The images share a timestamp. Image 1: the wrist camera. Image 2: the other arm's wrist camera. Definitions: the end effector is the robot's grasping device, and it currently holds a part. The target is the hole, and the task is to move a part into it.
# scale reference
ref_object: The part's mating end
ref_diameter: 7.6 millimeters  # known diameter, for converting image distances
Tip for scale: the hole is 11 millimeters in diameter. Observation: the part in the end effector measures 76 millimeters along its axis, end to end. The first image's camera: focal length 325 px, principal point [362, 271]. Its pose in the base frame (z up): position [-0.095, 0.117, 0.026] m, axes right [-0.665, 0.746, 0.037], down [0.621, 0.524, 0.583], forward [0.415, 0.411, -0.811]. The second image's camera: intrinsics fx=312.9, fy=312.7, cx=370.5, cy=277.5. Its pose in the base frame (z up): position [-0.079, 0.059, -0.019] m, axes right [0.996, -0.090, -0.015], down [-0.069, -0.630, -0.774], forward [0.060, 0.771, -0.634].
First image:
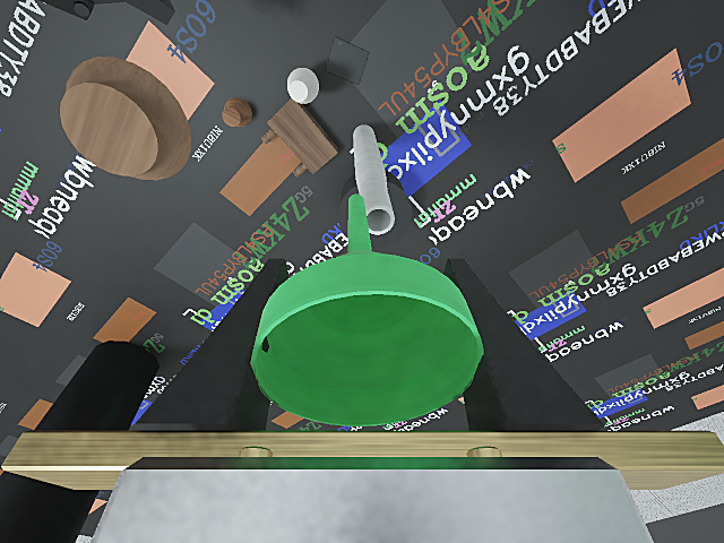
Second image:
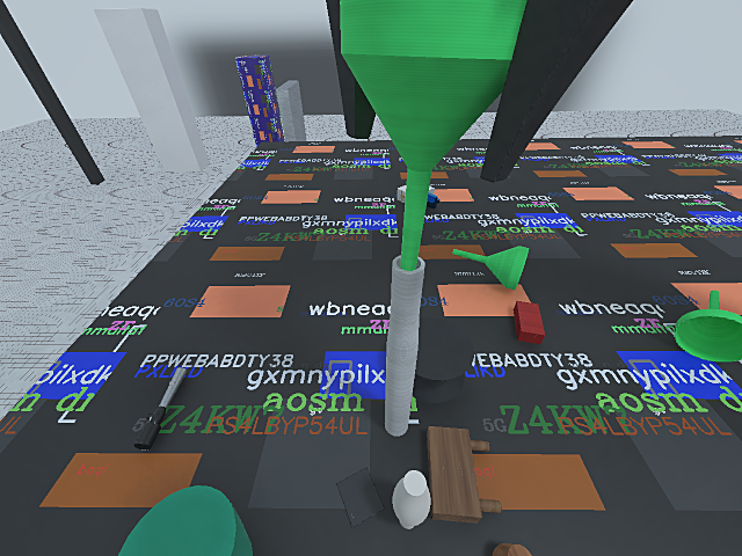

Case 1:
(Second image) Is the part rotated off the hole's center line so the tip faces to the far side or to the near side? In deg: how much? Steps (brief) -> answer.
If it were straight, the part would be seen about 53° from end-on
It's seen about 57° from end-on
Its rear end leans 57 - 53 = 4° to the far side, so its tip points to the near side
Final answer: 4° to the near side

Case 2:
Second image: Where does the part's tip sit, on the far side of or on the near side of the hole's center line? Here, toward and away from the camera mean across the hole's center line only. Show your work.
The second image: tip at [408, 266], hole at [408, 263]
The first image: tip at [356, 201], hole at [378, 220]
Let g be the gap along the axis, d the offset away from the second image's camera, and s the offset to the right in the second image
s ≈ 0.0 mm
In the second image it looks -1.4 mm out along the axis: 0.8 g + 0.59 d = -1.4
In the first image it looks -8.7 mm out along the axis: 0.46 g + 0.81 d + 0.37 s = -8.7
Solving: g = 10.6 mm, d = -16.8 mm
Final answer: near side

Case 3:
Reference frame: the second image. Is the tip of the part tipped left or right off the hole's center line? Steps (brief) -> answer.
Tip at [408, 266]
50 mm back along its center line: [425, 122]
If it were straight, that would be at [419, 124]
The difference has a component of 6.0 px right
At about 3.55 px/mm, that's 6.0 / 3.55 = 1.7 mm
Its rear end leans asin(1.7 / 50) = 2° that way, so its tip points left
Final answer: left
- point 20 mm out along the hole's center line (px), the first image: [382, 243]
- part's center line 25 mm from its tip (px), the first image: [358, 237]
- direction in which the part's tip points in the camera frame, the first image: [-0.05, -0.64, 0.77]
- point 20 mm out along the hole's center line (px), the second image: [411, 223]
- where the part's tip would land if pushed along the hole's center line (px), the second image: [406, 287]
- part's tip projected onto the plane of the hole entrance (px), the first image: [355, 190]

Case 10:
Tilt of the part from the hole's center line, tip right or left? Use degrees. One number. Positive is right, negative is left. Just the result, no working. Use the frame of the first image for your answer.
0
